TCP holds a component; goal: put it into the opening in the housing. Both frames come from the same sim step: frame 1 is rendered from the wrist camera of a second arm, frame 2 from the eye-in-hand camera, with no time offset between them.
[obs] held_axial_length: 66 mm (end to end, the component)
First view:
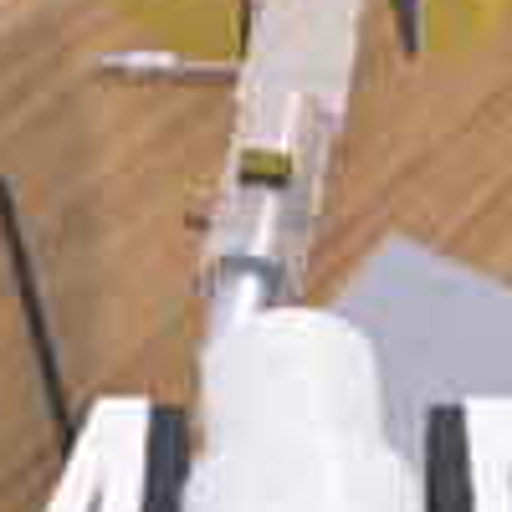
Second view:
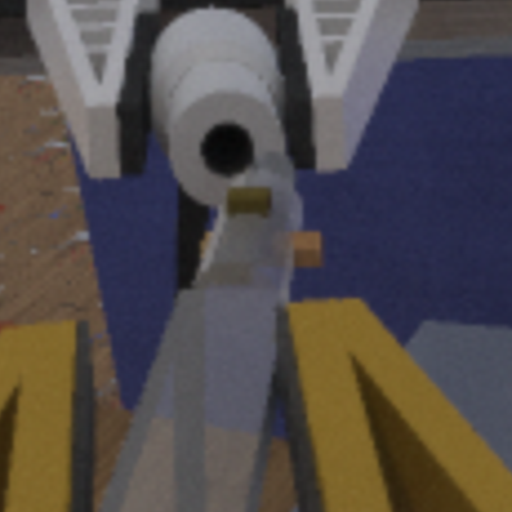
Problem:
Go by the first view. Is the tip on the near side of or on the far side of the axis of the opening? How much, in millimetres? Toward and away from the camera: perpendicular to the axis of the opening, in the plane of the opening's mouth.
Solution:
far side, 1.8 mm
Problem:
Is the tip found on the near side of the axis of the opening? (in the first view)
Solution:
no
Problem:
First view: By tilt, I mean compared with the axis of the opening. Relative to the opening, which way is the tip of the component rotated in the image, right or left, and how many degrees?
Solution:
Left, 11 degrees
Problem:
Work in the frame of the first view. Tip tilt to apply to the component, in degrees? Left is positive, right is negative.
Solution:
-11°
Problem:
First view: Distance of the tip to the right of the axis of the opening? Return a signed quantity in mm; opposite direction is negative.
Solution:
-3.7
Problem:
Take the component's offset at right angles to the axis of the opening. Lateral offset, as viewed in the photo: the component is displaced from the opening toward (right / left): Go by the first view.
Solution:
Left
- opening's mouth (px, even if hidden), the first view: [288, 372]
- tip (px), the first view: [225, 385]
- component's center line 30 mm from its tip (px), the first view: [295, 77]
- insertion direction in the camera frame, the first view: [0.06, 0.59, -0.81]
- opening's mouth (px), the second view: [227, 149]
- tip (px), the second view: [272, 174]
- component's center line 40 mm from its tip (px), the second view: [202, 431]
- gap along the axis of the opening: 1.1 mm
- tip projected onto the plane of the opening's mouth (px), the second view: [271, 169]
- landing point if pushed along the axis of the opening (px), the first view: [225, 399]
